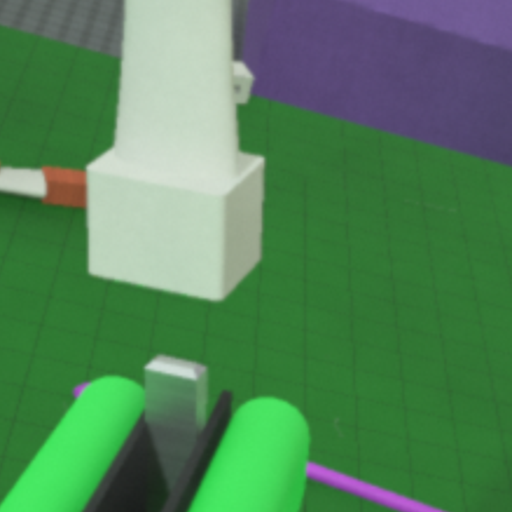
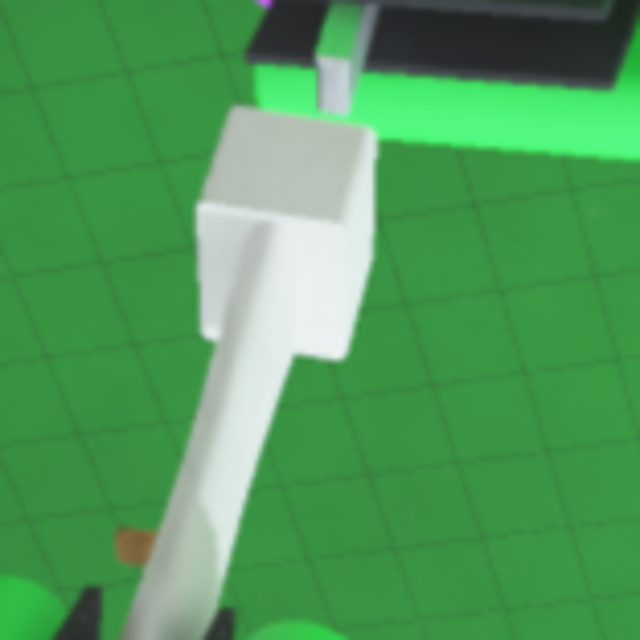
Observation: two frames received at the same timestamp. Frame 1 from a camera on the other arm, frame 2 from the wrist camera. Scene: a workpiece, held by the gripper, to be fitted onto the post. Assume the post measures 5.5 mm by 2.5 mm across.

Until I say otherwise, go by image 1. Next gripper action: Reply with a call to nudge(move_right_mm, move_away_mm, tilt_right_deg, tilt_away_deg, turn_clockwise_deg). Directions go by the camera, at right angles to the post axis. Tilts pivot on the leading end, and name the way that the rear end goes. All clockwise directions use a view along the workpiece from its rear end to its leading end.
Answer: nudge(0.0, 0.0, 0, 0, 0)
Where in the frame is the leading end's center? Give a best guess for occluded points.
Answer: (176, 267)
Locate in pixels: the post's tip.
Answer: (176, 362)
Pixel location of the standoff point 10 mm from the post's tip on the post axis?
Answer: (176, 271)
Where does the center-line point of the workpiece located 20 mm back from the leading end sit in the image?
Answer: (177, 64)
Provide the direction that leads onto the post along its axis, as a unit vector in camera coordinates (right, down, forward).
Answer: [-0.10, 0.87, 0.48]
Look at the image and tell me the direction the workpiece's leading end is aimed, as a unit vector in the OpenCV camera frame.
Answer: [-0.10, 0.87, 0.48]
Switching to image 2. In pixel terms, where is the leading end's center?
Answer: (303, 182)
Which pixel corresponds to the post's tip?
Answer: (330, 91)
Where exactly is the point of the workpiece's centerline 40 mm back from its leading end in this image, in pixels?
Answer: (177, 603)
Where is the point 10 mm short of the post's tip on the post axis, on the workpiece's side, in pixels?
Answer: (304, 179)
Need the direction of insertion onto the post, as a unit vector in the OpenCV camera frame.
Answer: [0.12, -0.77, 0.63]
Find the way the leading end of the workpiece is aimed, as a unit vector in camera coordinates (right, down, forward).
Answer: [0.12, -0.77, 0.63]
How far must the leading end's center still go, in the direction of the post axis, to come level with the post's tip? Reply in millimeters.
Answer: 10.4 mm
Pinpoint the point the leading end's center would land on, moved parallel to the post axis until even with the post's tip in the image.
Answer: (330, 91)
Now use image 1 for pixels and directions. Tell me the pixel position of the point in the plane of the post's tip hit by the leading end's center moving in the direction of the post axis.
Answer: (176, 362)
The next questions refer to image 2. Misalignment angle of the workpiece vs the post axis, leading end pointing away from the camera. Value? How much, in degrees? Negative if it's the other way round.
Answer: 0
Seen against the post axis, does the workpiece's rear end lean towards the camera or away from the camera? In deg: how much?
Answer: 0°
